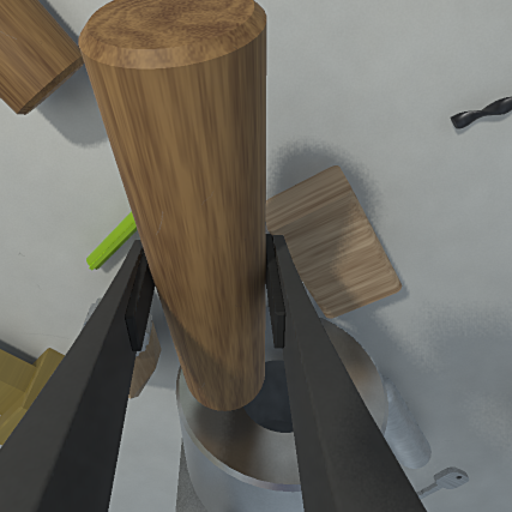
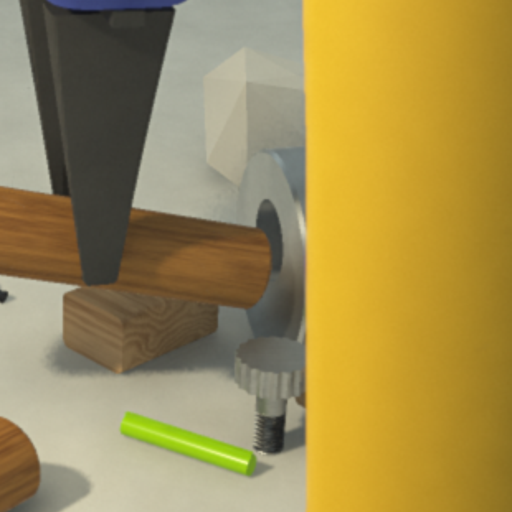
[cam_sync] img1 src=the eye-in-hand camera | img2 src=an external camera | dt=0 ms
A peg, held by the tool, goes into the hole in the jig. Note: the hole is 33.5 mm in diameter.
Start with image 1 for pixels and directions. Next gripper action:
Swing the peg's tail end 15° away from the viewer, pivoting on its tip. Shift the peg 22.5 mm to the right. Then guide it straight in.
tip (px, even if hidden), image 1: (224, 371)
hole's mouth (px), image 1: (280, 393)
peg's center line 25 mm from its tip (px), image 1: (220, 341)
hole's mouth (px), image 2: (269, 240)
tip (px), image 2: (255, 269)
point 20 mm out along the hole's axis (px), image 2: (221, 244)
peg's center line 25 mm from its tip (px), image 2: (196, 260)
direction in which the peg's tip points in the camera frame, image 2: [0.90, 0.12, 0.42]
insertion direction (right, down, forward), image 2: [0.95, -0.09, 0.29]
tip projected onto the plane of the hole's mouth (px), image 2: (287, 266)
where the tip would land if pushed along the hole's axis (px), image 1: (226, 391)
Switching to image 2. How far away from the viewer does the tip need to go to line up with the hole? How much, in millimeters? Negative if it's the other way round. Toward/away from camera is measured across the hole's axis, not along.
19.7
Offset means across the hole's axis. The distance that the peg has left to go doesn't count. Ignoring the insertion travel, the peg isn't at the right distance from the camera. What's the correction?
Move it farther from the camera.
